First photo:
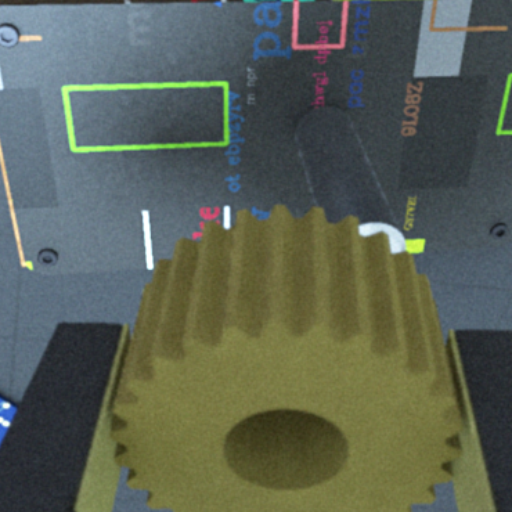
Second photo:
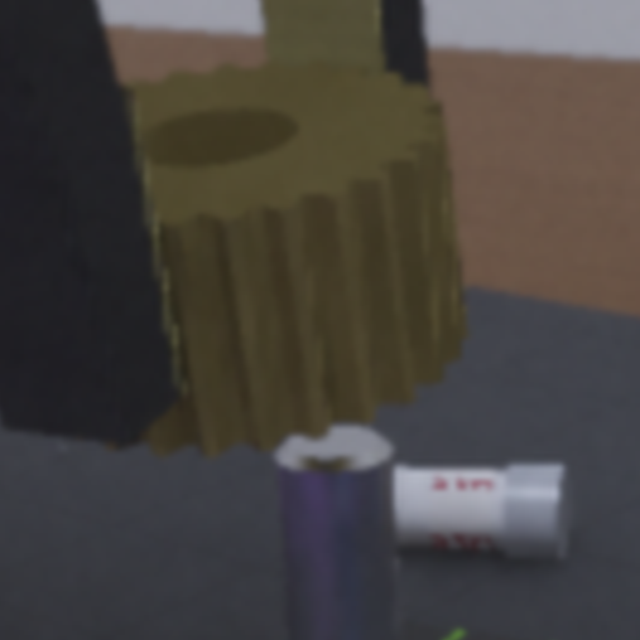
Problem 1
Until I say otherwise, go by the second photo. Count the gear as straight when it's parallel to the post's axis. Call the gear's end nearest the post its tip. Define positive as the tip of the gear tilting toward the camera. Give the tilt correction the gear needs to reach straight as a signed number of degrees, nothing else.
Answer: 7.8
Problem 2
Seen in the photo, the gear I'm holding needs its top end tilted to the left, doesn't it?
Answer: No
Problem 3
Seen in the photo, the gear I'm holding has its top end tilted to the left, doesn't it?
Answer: Yes
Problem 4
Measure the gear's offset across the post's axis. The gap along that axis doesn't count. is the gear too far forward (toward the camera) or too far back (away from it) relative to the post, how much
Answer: too far forward, 14.1 mm
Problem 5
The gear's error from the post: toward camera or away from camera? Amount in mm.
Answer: Toward camera, 14.1 mm.
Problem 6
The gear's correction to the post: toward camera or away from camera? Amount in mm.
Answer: Away from camera, 14.1 mm.
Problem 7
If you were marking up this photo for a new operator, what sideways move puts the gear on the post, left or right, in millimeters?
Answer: Right, 8.2 mm
